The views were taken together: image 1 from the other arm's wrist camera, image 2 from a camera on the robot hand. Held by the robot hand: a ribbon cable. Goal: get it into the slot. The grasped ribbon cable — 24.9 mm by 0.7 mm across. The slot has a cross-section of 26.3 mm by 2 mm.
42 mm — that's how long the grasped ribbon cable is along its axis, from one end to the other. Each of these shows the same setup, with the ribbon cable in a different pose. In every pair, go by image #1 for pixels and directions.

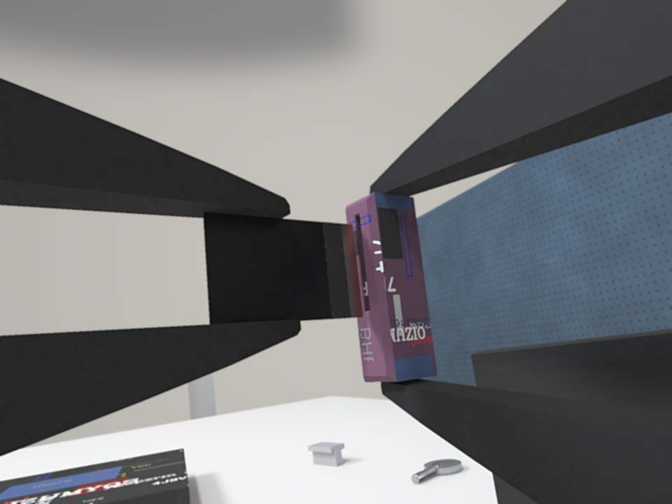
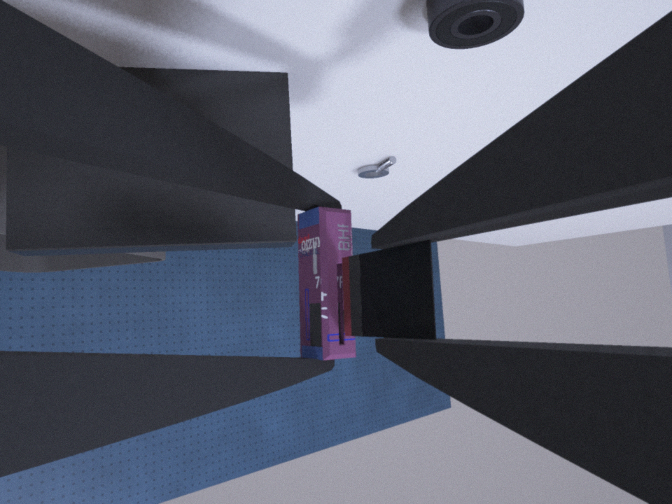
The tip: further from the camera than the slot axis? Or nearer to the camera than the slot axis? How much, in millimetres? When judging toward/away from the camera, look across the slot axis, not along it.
0 mm
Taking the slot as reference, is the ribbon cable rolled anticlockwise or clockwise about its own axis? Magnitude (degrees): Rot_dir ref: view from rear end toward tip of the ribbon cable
0°
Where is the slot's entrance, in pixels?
(361,262)

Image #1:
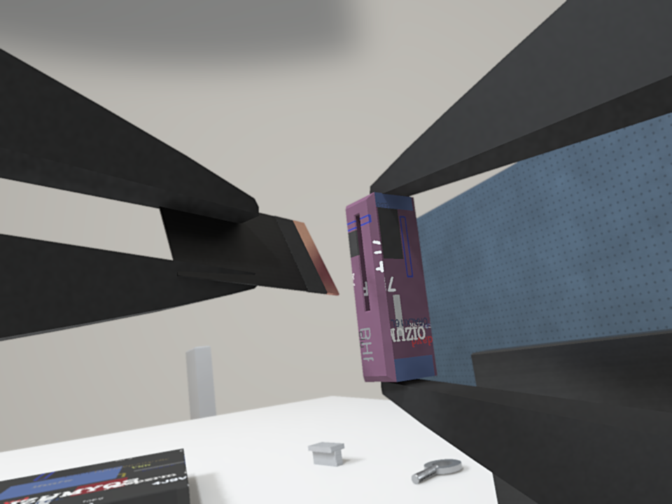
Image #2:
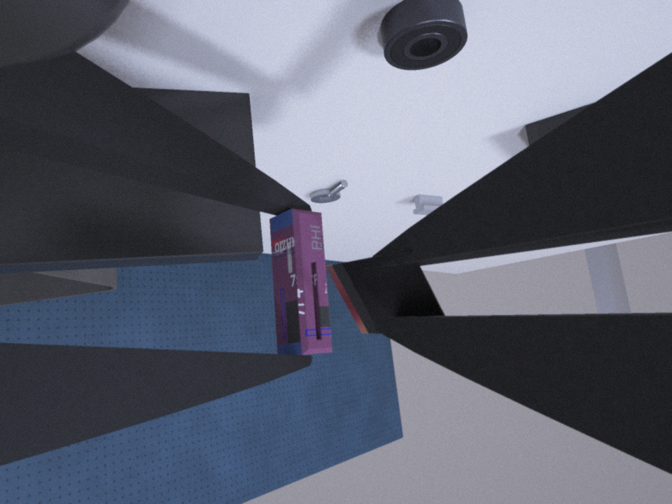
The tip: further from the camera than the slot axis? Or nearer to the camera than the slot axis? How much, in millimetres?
2 mm further
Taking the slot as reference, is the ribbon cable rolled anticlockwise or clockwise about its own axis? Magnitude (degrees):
31° anticlockwise
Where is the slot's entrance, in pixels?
(361,262)

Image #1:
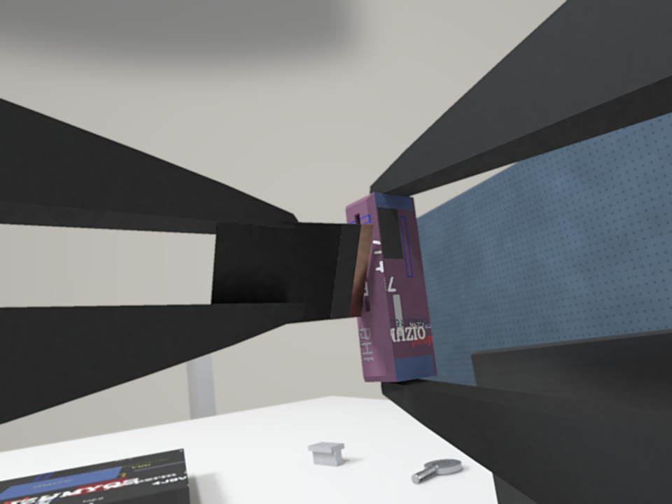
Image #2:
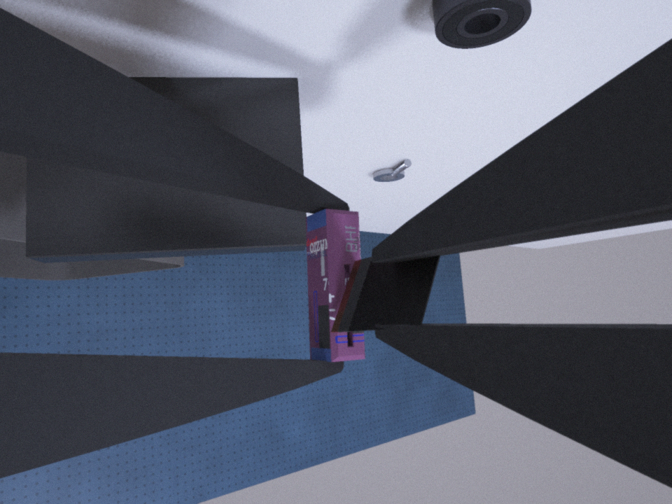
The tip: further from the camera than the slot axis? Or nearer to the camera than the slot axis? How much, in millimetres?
3 mm nearer
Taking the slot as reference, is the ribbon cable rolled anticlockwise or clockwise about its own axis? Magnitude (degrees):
25° clockwise
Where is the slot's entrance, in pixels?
(361,262)

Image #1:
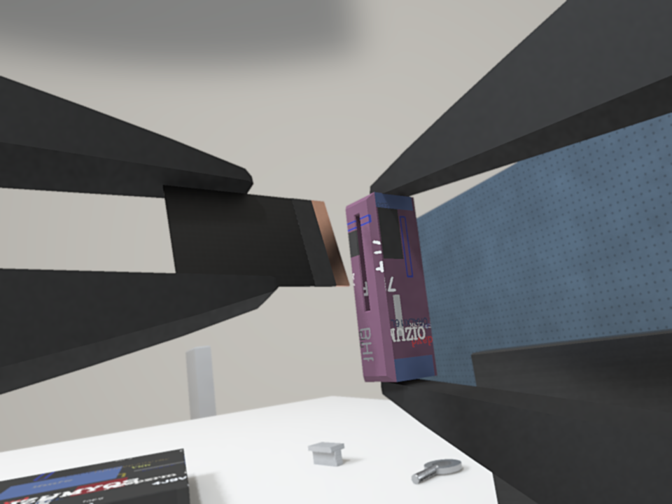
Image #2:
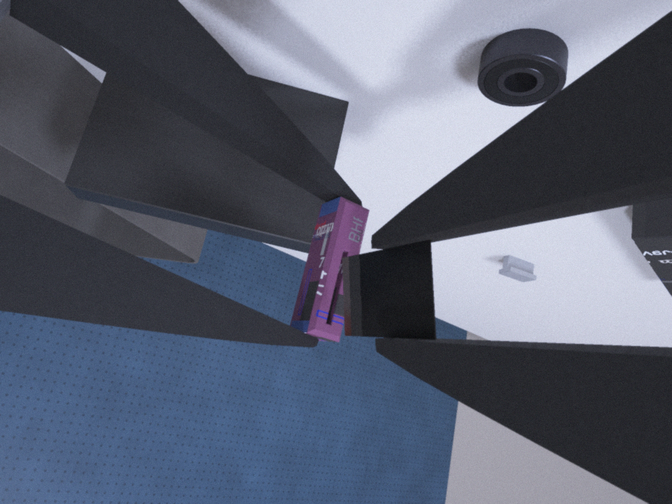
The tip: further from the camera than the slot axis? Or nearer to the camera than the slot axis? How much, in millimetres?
1 mm nearer
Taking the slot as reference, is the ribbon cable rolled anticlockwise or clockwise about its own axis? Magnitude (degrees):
18° anticlockwise
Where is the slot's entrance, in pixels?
(361,262)

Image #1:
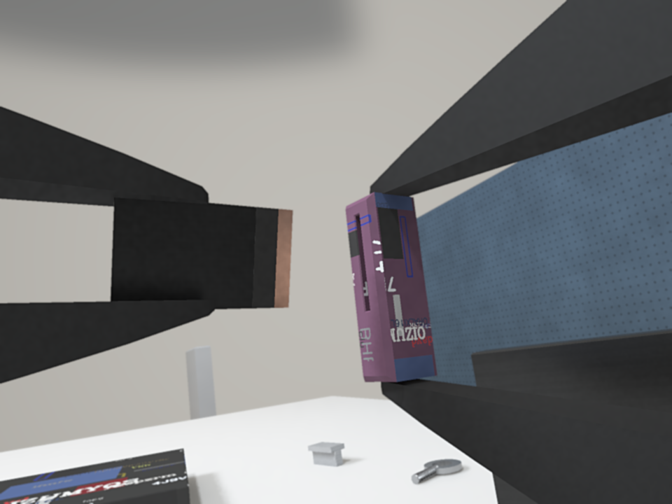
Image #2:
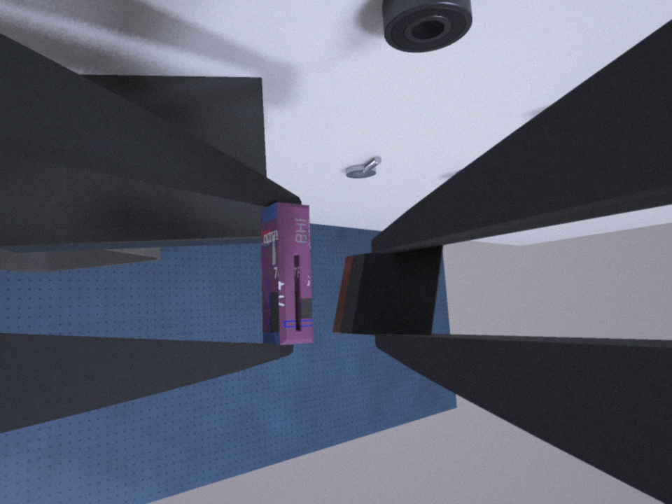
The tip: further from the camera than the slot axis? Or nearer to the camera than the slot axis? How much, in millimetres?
6 mm further
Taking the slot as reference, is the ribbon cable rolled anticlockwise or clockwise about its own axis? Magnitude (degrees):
14° clockwise
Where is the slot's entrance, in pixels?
(361,262)

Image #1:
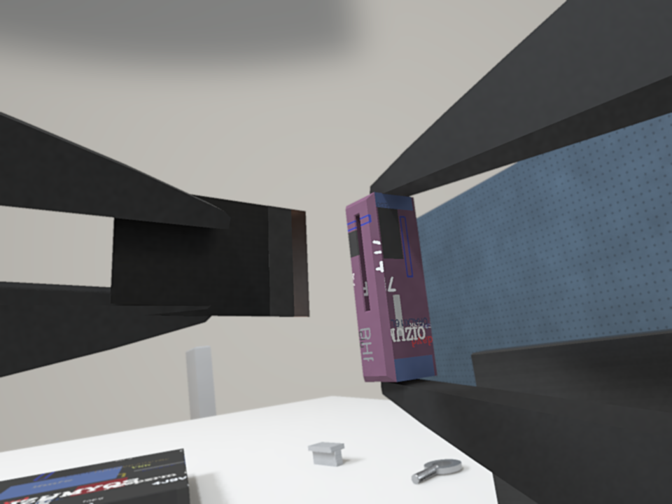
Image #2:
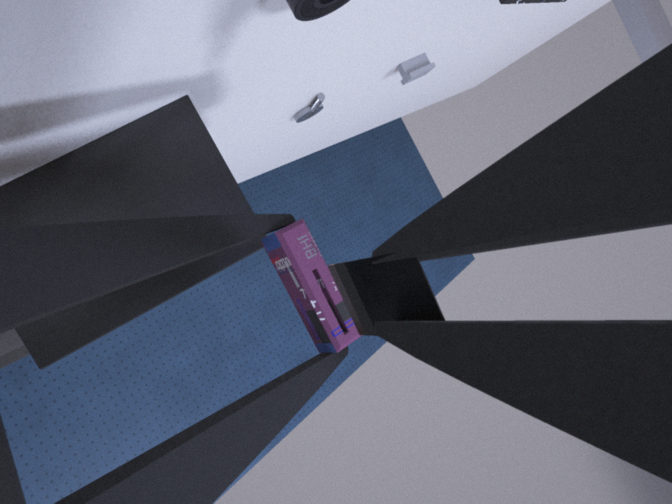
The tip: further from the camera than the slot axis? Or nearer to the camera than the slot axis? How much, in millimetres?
7 mm nearer
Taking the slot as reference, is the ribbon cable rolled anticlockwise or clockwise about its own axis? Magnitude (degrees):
1° clockwise
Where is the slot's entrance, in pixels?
(361,262)
